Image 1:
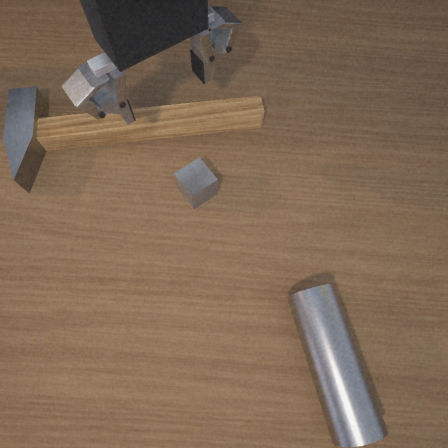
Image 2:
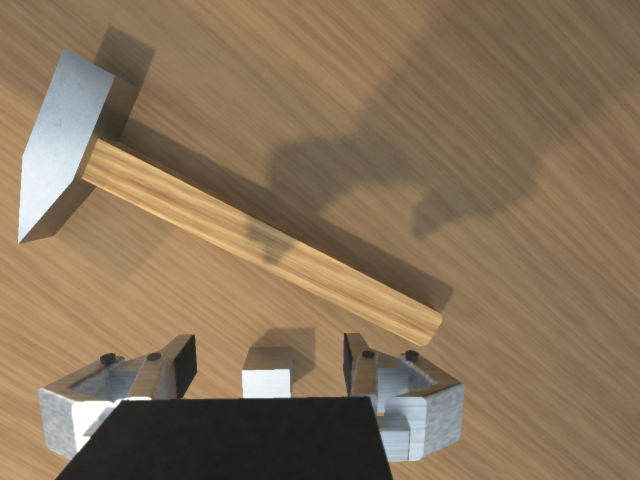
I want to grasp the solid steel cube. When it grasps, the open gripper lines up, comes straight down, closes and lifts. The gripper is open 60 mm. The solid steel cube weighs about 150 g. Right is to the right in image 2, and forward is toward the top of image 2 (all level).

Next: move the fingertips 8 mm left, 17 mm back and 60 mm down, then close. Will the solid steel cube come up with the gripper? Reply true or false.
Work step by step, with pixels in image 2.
Open fingertips: [216, 328] and [318, 327]
Their height above the table: 12 mm
Way in: clear.
Between the pads: nothing. They close 10 mm to the side of it.
Answer: false
